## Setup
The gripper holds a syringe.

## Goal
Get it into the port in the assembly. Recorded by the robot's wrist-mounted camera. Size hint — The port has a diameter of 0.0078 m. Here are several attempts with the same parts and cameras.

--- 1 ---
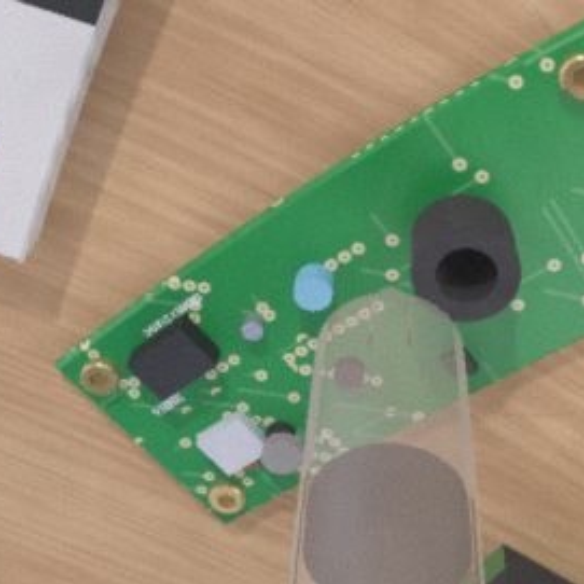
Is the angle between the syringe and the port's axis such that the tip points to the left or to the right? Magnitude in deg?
0°
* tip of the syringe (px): (390, 300)

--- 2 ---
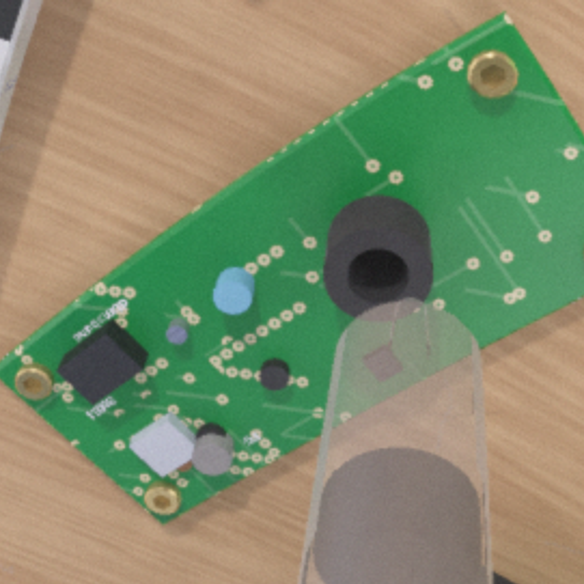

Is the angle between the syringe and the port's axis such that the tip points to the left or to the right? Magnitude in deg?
2° right
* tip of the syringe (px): (410, 311)

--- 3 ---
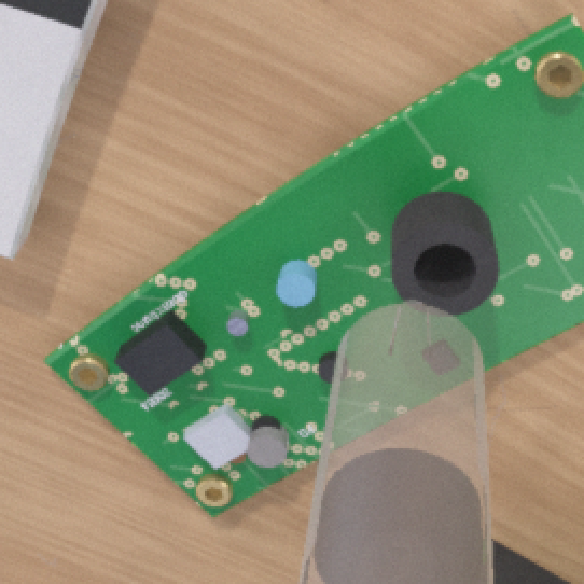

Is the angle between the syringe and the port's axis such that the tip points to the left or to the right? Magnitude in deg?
2° right
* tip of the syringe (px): (412, 313)

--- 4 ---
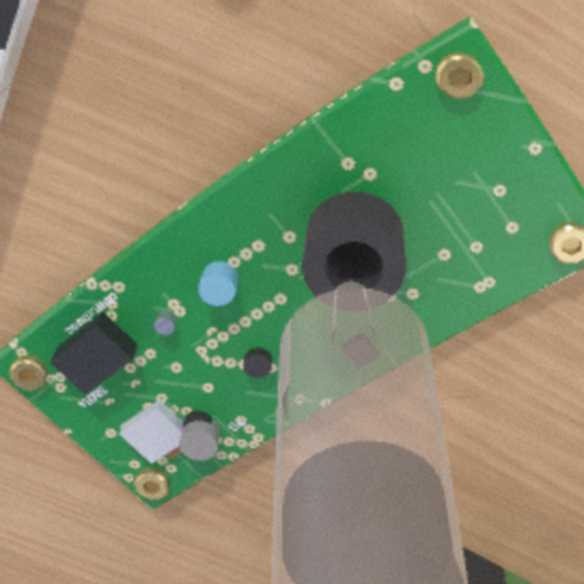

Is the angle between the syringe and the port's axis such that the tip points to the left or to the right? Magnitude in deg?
3° left
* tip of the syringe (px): (350, 295)

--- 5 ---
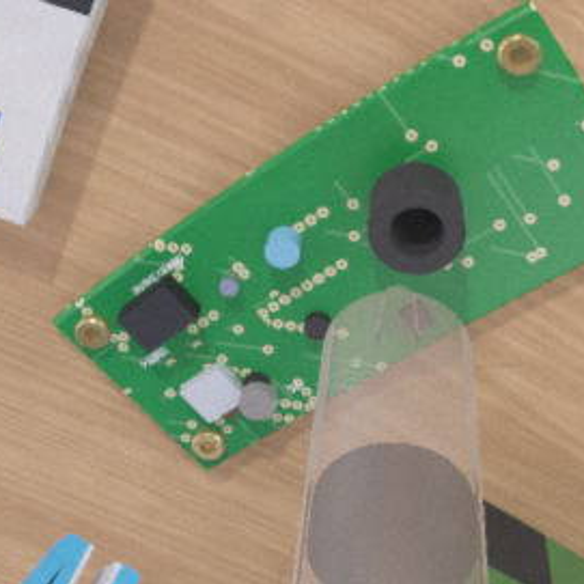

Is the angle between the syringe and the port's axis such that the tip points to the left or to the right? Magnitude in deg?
1° right
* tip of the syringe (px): (398, 298)
